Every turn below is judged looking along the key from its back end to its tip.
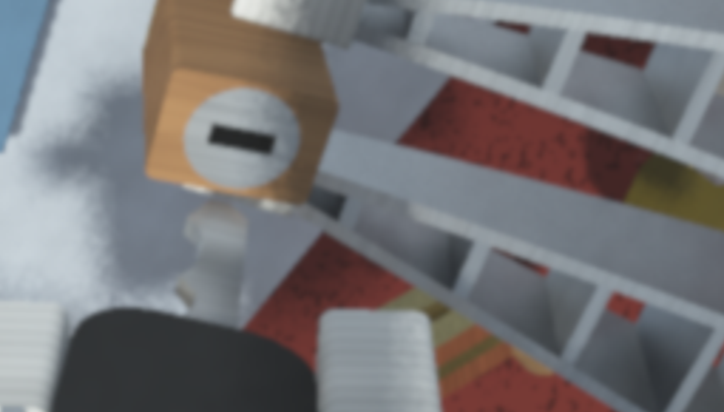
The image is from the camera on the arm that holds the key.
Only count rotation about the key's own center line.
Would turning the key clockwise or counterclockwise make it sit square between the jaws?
Counterclockwise
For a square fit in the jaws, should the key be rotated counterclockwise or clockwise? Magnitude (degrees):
12.5° counterclockwise
